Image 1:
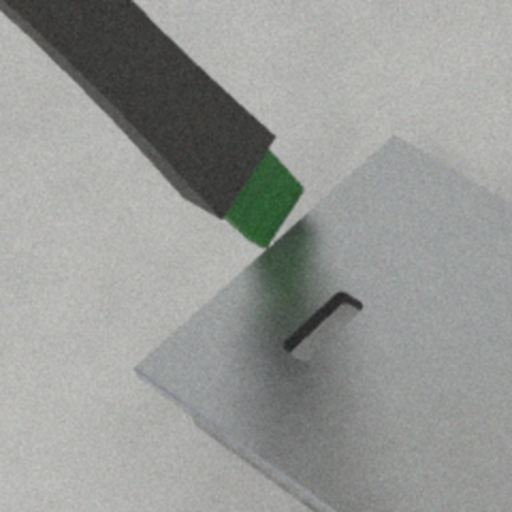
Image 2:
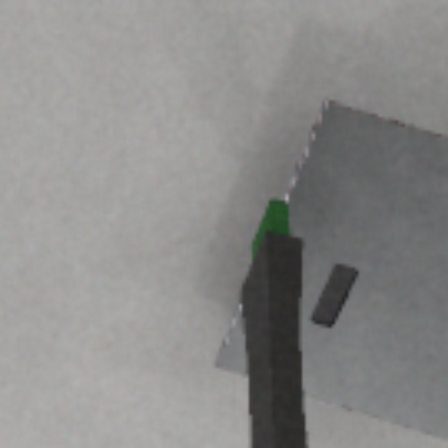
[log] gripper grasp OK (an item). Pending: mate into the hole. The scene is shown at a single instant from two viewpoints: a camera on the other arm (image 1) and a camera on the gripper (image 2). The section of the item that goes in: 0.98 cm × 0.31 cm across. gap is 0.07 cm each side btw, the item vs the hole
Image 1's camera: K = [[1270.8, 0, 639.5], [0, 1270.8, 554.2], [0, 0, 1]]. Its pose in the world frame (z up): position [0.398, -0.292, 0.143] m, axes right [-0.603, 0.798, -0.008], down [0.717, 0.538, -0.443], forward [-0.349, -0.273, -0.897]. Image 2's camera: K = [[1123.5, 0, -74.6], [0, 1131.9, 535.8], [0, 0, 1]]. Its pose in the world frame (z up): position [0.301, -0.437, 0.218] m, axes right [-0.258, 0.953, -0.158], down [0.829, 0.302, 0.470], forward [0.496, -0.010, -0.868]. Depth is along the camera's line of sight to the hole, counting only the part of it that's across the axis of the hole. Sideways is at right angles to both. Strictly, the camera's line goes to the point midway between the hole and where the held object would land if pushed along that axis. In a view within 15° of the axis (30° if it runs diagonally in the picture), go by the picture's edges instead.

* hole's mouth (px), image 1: (323, 325)
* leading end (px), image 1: (277, 214)
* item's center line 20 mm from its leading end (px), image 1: (201, 139)
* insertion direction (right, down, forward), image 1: [0.01, 0.44, 0.90]
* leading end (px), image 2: (269, 223)
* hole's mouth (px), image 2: (334, 296)
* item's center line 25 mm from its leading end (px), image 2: (272, 308)
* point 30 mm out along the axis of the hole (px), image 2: (364, 351)
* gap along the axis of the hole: 1.6 mm
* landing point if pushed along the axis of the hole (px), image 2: (268, 221)
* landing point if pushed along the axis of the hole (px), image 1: (280, 223)
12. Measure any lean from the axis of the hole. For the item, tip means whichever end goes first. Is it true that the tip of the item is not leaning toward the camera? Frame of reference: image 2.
No
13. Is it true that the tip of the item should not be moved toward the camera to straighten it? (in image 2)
Yes
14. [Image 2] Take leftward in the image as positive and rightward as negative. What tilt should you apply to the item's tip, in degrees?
12°
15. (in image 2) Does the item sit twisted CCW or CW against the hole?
It sits twisted 4° CCW.
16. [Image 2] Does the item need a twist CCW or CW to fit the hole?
It needs a 4° twist CW.
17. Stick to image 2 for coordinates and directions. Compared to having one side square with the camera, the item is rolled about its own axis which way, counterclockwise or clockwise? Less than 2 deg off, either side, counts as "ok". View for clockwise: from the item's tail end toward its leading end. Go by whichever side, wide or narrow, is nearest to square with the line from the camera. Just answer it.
clockwise
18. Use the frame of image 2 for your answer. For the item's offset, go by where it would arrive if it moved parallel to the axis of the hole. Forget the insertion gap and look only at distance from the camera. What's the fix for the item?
Move it away from the camera.
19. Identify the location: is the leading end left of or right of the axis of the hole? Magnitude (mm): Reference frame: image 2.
4.0 mm left
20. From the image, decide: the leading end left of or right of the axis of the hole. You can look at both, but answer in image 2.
left
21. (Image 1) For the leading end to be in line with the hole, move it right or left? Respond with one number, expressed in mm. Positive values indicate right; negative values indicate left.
0.4
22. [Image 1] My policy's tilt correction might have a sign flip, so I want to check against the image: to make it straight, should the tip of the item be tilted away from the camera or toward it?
The tip should be tilted toward the camera.
